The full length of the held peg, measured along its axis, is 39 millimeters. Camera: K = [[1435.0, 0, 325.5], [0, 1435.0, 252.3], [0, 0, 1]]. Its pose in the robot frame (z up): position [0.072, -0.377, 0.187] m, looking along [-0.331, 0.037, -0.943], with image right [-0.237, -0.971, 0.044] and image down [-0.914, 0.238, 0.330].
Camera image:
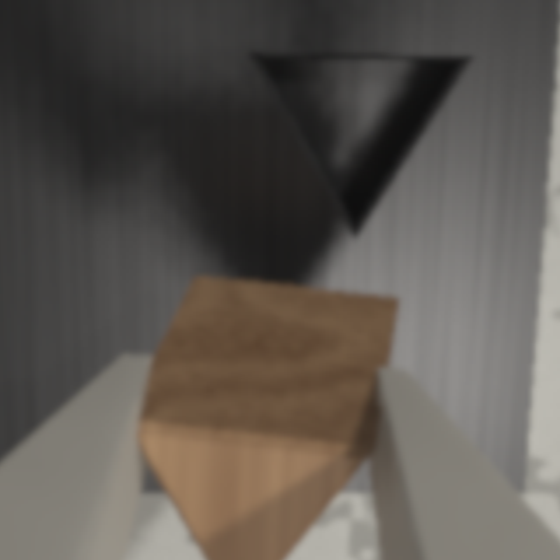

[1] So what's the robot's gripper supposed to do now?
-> Tilt the held peg's rear end 9 degrees right, pivoting on its tip. Roll it 2 degrees counterclockwise, as seen from its rear end. Move the held peg 1.21 cm right and 2.29 cm to the near side. Then guide it straight in.
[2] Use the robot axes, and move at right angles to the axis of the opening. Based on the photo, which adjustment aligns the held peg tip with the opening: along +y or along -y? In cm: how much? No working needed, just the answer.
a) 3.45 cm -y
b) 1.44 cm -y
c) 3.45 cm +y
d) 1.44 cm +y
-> b
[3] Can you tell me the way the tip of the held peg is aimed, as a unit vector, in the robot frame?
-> [0.01, -0.16, -0.99]
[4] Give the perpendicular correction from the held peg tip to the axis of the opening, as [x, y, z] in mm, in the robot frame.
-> [21.5, -14.4, 0.0]
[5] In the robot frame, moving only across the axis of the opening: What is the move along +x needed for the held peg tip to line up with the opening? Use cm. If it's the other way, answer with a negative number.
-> 2.15
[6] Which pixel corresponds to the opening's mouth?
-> [359, 118]
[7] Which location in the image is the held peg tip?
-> [294, 337]
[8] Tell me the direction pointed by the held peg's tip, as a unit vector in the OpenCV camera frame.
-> [0.11, -0.37, 0.92]
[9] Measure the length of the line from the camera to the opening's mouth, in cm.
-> 18.6 cm
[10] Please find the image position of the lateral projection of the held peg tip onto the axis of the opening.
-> [367, 147]
